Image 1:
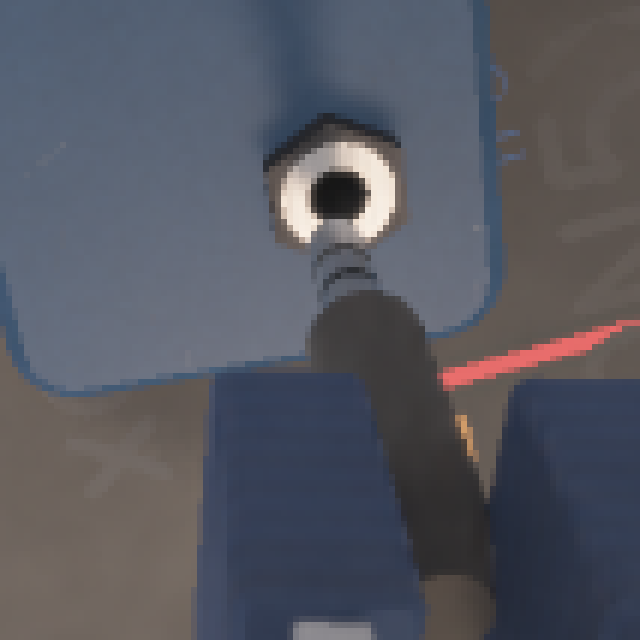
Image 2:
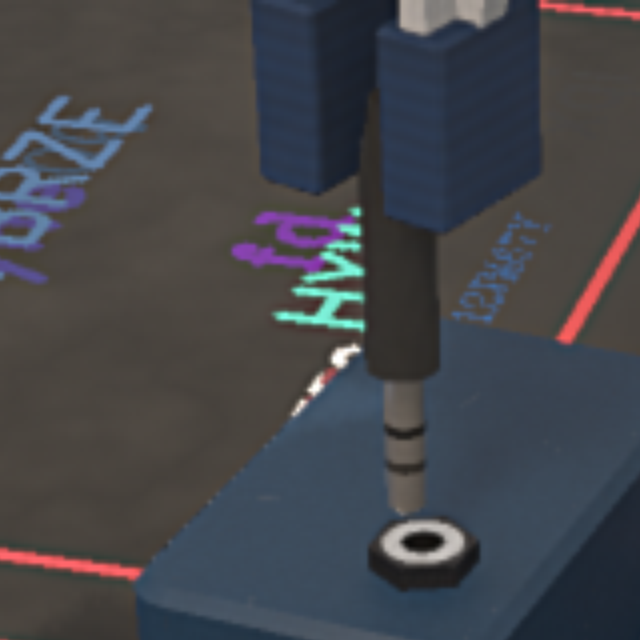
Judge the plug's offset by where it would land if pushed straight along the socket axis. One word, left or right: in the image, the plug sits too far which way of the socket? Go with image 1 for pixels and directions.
left

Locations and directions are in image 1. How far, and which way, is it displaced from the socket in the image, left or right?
1.0 mm left

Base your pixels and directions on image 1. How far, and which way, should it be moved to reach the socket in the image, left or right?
1.0 mm right

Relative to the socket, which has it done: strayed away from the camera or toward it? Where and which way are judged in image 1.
away

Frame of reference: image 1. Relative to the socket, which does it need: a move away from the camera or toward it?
toward

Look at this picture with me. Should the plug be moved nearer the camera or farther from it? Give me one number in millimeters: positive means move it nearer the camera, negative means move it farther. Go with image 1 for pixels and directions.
+1.1 mm
